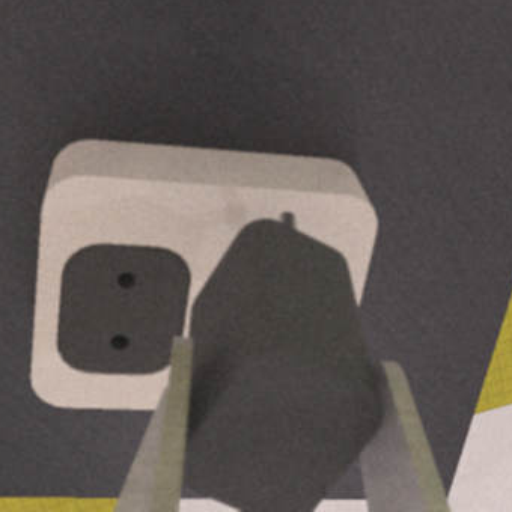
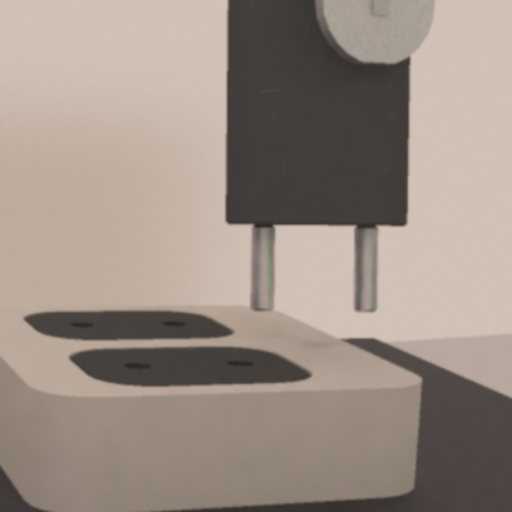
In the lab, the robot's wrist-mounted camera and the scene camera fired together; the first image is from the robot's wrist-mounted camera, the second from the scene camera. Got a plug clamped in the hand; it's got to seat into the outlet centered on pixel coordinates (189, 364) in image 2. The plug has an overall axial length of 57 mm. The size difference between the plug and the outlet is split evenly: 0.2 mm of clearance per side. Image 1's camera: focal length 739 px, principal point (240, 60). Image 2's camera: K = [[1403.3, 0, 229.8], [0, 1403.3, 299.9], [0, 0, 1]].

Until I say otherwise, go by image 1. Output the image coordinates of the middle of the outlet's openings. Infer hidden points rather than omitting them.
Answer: (274, 319)
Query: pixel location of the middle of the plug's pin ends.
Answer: (266, 248)
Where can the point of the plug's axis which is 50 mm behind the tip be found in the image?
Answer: (276, 412)
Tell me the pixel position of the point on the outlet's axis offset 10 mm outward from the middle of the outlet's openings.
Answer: (280, 345)
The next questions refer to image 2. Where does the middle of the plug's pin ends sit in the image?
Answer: (313, 311)
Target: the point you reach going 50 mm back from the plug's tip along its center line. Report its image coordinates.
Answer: (317, 38)
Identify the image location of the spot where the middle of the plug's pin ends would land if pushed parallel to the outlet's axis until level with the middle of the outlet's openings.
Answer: (311, 353)
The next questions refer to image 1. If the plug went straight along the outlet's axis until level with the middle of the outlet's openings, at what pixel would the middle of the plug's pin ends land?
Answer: (262, 230)
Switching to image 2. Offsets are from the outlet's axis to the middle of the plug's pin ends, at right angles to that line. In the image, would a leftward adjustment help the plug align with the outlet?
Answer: Yes
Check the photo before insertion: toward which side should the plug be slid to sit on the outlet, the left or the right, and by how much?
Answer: The left, 21.7 mm
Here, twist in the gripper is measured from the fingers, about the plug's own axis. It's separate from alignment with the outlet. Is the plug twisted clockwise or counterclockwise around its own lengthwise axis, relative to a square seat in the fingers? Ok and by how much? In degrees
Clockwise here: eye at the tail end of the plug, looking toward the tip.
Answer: clockwise, 21°
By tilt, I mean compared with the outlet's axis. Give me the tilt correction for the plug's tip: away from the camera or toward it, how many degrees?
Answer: Away from the camera, 6°
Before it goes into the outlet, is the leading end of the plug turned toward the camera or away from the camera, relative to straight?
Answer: toward
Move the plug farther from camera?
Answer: No
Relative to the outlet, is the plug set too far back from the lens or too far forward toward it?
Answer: Too far back from the lens, 16.5 mm.
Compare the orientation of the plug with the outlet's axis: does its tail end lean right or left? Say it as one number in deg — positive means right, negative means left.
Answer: -2
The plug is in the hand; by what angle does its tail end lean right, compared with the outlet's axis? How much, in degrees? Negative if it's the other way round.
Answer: -2
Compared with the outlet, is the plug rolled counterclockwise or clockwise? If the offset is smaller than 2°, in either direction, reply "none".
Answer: clockwise
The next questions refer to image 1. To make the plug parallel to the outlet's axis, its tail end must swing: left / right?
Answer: right
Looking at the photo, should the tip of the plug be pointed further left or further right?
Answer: It should be pointed further left.
